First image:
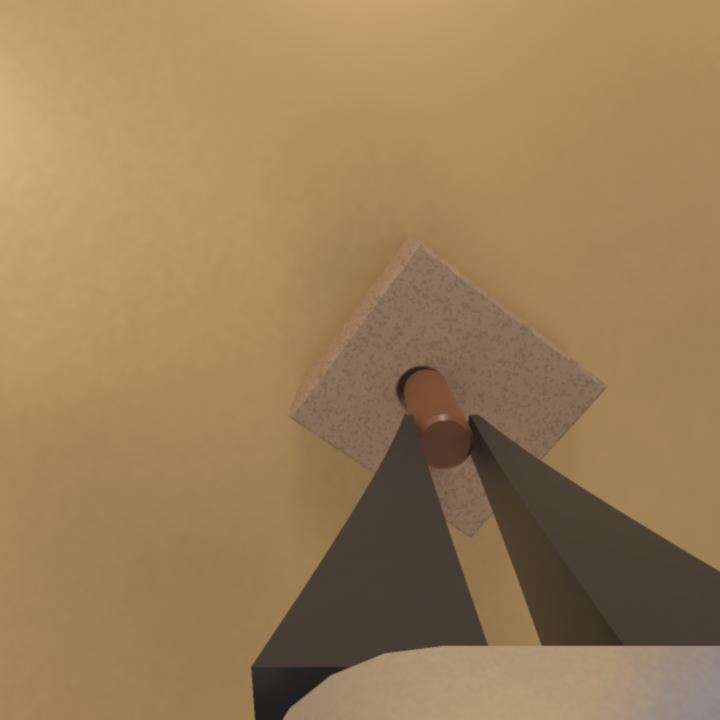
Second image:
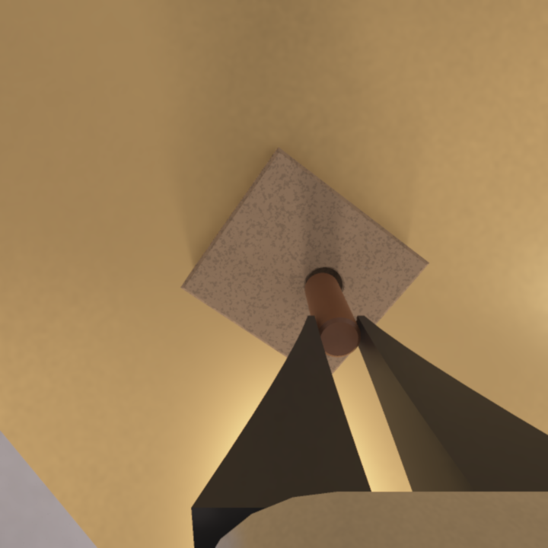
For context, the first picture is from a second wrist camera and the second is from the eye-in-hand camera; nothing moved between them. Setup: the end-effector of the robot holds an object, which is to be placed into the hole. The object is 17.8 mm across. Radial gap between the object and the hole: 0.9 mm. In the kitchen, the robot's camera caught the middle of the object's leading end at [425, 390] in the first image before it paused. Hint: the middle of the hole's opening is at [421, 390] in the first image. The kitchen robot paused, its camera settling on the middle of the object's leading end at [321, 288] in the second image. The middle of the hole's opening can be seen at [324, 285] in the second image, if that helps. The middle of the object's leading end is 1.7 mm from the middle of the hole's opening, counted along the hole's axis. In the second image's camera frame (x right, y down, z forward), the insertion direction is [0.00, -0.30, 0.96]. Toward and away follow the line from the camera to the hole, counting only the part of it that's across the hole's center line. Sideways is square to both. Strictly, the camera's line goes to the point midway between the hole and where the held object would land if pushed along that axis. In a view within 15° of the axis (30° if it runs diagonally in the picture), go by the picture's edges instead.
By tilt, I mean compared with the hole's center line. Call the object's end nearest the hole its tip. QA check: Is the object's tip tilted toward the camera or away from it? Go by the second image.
The tip is tilted 2° toward the camera.
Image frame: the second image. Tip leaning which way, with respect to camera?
Toward the camera.
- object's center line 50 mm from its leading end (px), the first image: [442, 436]
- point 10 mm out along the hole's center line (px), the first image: [424, 399]
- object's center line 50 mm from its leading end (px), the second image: [337, 332]
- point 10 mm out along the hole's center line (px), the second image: [326, 291]
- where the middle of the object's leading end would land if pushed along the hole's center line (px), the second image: [321, 287]
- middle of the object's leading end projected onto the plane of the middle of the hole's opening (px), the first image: [425, 388]
